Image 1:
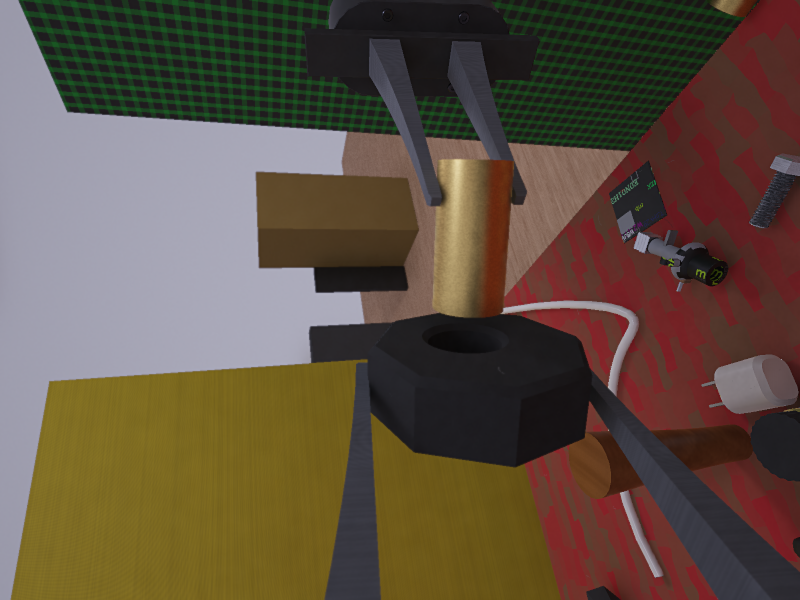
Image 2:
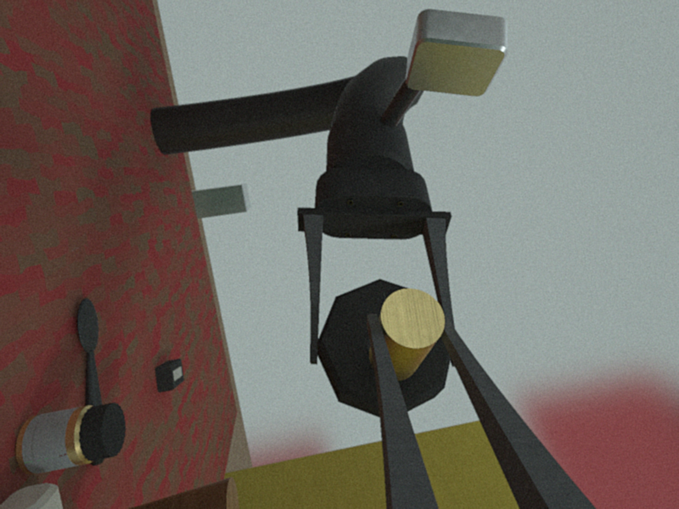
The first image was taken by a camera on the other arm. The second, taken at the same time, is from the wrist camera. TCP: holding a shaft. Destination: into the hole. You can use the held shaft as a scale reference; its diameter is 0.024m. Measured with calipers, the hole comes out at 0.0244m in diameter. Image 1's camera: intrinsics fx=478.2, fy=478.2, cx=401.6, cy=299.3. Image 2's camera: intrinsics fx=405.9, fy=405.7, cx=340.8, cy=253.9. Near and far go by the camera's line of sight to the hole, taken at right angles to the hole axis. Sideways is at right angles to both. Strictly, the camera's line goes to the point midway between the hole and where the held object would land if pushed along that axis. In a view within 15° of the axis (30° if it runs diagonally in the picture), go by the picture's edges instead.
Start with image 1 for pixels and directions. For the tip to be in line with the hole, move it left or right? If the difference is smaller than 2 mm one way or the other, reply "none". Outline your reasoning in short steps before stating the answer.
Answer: Tip at [467, 307], hole at [465, 337]
Gap along the axis ≈ 7.6 mm
Pushed straight in, it lands at [466, 328]
Its miss has a component of 1.3 px right
Scale that way ≈ 3.0 px/mm
Offset = 1.3 / 3.0 = 0.4 mm
Answer: none
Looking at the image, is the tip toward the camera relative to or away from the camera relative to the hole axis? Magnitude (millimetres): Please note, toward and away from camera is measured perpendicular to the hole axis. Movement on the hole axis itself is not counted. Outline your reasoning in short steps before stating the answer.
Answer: Image 1: tip at [467, 307], hole at [465, 337]
Image 2: tip at [393, 355], hole at [395, 345]
Let g be the gap along the axis, d the offset away from image 1's camera, and s the offset to the right in image 1
s ≈ 0.4 mm
In image 1 it looks 10.0 mm out along the axis: 0.94 g + 0.34 d = 10.0
In image 2 it looks -4.6 mm out along the axis: 0.38 g - 0.9 d - 0.22 s = -4.6
Solving: g = 7.7 mm, d = 8.2 mm
Answer: away, 8.2 mm
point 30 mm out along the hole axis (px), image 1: [469, 246]
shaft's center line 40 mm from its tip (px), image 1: [474, 187]
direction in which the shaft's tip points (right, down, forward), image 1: [-0.02, 0.97, 0.25]
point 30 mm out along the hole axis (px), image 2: [406, 321]
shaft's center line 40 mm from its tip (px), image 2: [409, 324]
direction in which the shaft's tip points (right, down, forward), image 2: [-0.04, 0.51, 0.86]
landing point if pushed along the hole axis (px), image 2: [391, 360]
